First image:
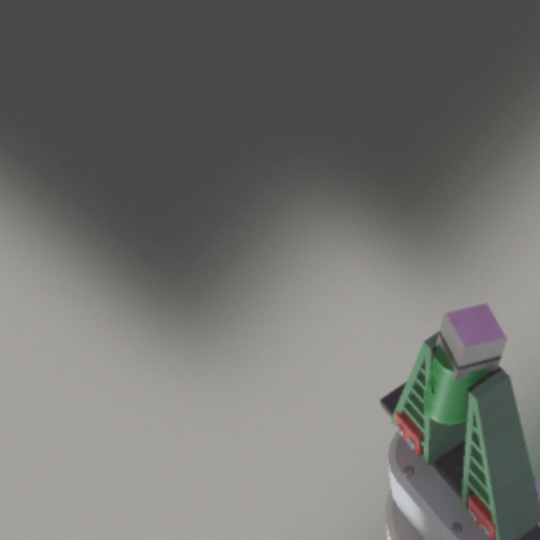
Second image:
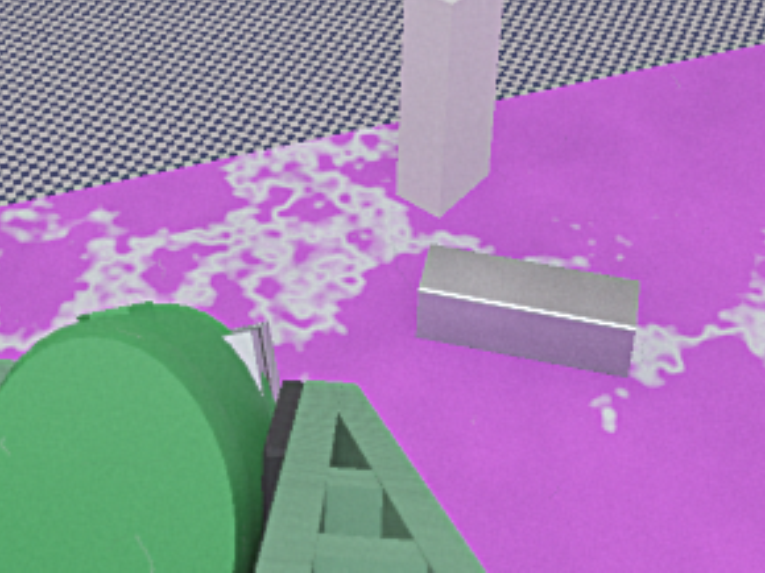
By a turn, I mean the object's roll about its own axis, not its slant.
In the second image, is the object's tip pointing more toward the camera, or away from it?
Away
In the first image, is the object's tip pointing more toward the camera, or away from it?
Toward
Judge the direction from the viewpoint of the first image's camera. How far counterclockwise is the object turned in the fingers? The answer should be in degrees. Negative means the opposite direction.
-14
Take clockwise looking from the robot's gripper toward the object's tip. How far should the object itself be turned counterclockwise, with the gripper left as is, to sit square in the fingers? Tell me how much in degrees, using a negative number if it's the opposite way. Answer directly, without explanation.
-14
